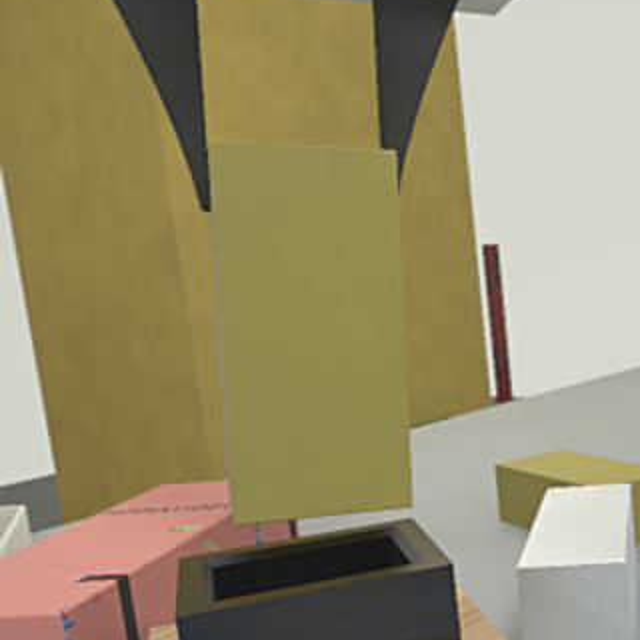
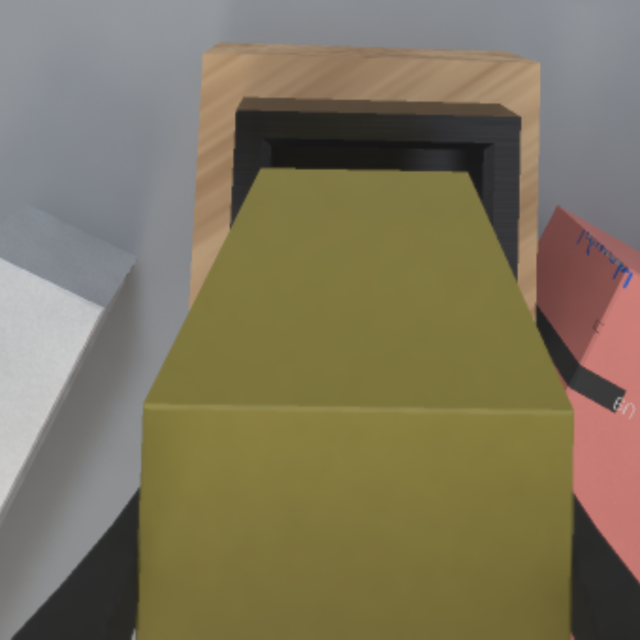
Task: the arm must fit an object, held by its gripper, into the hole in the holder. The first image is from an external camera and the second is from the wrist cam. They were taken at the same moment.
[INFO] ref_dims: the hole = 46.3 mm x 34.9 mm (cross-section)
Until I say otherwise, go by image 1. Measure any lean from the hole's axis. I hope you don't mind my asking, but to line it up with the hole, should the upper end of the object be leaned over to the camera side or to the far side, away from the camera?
Camera side
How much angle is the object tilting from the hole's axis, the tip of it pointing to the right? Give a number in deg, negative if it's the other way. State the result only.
-4
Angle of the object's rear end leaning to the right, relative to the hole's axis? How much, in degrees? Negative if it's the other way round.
4
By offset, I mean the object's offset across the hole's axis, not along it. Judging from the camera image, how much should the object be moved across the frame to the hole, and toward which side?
4.0 mm toward the left
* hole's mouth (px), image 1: (310, 560)
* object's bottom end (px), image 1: (319, 506)
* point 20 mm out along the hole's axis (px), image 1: (299, 484)
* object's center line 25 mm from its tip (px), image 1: (313, 406)
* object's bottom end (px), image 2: (362, 245)
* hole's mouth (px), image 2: (376, 233)
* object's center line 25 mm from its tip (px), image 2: (361, 298)
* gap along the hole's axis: 14.0 mm
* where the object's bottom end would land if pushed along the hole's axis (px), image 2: (358, 224)
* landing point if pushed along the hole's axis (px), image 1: (326, 559)
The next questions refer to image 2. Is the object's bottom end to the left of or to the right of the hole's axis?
left
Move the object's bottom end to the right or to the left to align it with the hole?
right
